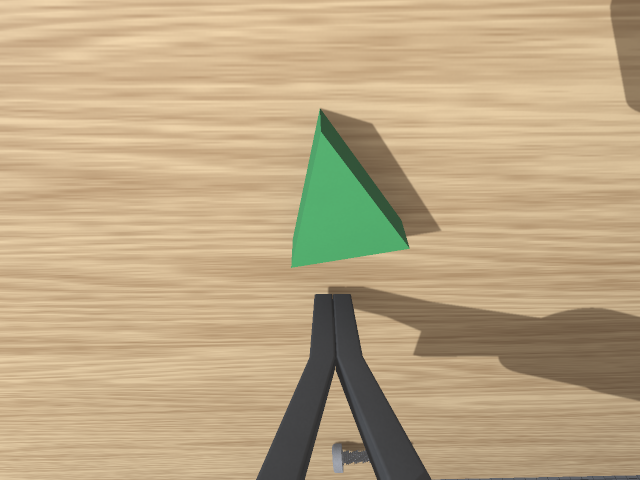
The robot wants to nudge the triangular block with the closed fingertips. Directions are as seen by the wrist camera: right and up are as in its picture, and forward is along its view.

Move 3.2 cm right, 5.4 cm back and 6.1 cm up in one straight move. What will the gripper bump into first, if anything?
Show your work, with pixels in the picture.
Path of the gripper's tip: [332, 302] to [457, 113]
Height above the table: 0.6 cm to 0.6 cm
After 3.3 cm, a finger hits the triangular block at [349, 257].
Answer: The triangular block

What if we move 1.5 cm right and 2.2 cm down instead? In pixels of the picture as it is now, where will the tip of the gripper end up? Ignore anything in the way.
[368, 354]

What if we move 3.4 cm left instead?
[253, 302]
